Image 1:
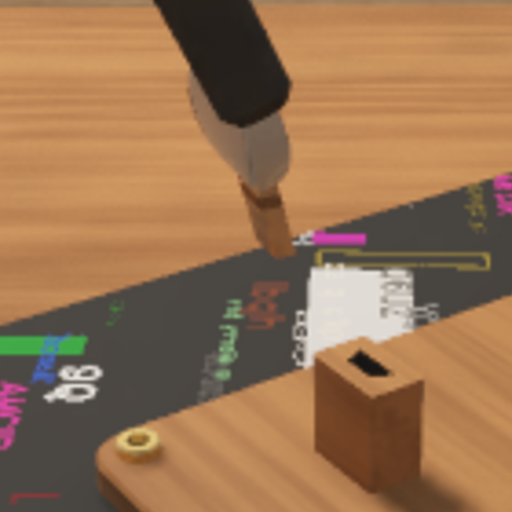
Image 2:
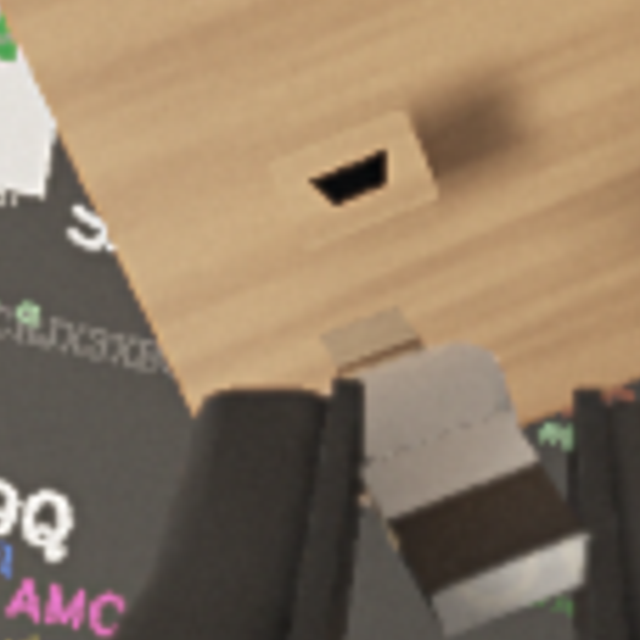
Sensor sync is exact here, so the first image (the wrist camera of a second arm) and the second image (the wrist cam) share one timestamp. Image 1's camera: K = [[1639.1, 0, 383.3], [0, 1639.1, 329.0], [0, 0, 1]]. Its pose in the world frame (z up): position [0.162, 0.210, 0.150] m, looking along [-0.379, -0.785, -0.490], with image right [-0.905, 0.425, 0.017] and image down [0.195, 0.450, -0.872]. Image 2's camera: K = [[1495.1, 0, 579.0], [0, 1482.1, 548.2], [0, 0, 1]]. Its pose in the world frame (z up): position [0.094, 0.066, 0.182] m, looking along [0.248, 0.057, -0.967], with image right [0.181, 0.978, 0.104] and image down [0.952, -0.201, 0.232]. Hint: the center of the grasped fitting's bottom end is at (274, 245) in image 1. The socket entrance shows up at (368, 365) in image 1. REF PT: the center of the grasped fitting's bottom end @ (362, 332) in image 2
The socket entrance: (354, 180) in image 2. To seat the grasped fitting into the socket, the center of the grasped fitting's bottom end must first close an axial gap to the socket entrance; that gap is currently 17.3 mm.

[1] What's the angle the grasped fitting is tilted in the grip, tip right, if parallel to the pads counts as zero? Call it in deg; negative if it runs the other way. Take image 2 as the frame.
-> -15

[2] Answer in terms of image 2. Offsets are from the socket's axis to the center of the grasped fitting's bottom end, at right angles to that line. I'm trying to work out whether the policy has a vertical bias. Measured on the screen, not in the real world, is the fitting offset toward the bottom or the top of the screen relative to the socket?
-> Bottom

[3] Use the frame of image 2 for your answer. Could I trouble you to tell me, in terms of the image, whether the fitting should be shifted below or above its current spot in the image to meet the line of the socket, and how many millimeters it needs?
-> Above, 11.1 mm
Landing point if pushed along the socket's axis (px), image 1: (276, 380)

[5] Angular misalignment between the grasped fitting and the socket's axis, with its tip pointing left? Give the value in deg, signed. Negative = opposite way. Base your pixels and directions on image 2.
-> 13

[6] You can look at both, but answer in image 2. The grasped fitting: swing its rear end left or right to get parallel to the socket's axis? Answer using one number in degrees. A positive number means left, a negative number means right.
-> 13
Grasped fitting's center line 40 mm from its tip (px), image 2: (515, 584)
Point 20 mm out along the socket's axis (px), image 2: (342, 177)
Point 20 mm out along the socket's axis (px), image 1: (370, 210)

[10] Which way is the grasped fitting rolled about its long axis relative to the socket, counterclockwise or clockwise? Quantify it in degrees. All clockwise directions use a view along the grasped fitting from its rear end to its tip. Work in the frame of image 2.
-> Clockwise, 4°

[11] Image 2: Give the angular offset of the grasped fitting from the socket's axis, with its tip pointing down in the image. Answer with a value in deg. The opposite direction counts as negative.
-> -14

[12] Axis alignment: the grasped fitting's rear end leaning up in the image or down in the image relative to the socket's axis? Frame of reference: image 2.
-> Down
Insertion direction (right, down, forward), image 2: [-0.10, -0.23, 0.97]
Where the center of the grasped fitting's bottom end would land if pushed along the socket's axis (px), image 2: (369, 314)
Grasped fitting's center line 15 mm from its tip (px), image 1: (244, 139)

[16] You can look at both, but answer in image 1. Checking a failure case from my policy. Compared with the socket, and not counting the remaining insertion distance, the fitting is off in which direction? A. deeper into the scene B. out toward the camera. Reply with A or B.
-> B

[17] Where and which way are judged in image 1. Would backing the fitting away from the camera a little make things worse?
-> No
